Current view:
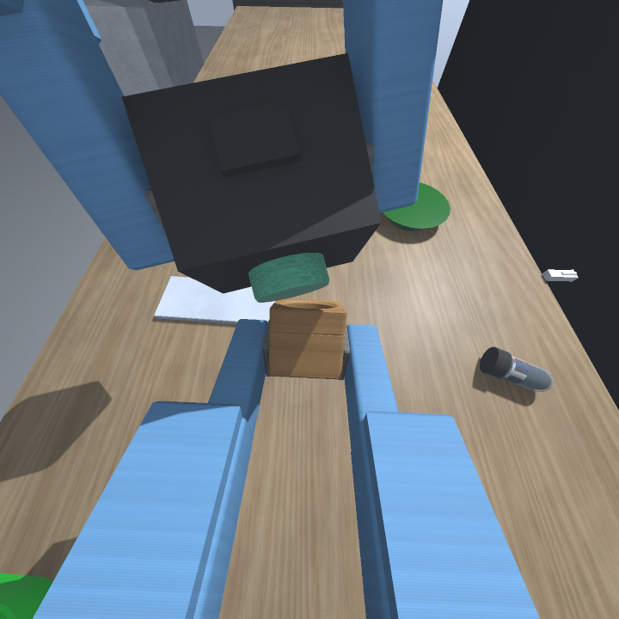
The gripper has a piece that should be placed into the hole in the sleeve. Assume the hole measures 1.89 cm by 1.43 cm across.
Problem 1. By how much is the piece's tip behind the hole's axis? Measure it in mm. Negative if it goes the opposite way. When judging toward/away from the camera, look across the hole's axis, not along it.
-31
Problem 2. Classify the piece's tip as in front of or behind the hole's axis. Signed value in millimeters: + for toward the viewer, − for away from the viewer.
31
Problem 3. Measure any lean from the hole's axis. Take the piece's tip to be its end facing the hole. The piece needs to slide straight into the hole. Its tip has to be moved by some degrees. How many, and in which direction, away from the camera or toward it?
17 degrees, away from the camera.
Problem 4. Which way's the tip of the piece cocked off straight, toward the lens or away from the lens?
Toward
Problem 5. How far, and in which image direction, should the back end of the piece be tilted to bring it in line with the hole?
17° to the right
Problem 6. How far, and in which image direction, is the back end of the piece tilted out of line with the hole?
17° to the left
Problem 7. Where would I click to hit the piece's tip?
(293,292)
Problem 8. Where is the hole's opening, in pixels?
(308,304)
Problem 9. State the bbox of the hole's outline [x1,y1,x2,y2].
[282, 300, 334, 308]
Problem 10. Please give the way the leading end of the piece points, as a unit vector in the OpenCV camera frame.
[0.25, 0.96, -0.08]
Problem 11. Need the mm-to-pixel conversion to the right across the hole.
2.8
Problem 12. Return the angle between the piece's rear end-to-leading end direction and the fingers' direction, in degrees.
45°
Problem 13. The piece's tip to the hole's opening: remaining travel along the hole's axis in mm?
8 mm
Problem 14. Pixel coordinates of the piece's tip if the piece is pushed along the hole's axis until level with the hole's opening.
(292,328)
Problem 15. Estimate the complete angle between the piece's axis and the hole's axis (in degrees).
24°
